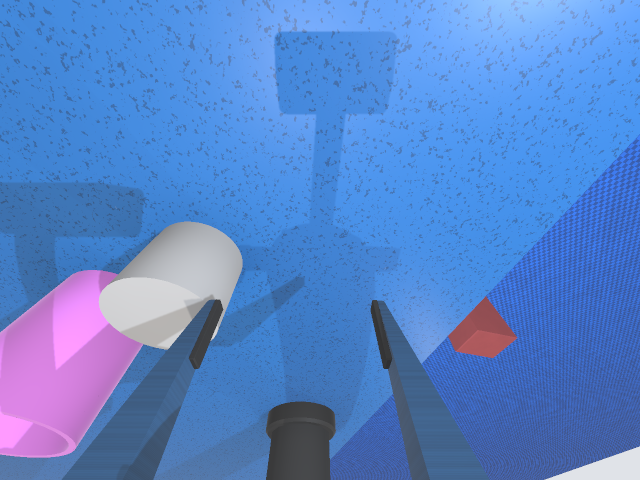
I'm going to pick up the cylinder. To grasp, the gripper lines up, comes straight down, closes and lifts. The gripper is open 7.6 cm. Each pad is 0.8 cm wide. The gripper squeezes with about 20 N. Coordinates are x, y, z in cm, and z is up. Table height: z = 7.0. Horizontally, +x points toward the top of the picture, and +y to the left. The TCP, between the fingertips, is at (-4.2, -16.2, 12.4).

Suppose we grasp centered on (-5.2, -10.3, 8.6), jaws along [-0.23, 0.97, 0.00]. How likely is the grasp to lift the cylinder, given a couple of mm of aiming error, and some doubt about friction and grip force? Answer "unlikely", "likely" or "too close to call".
unlikely
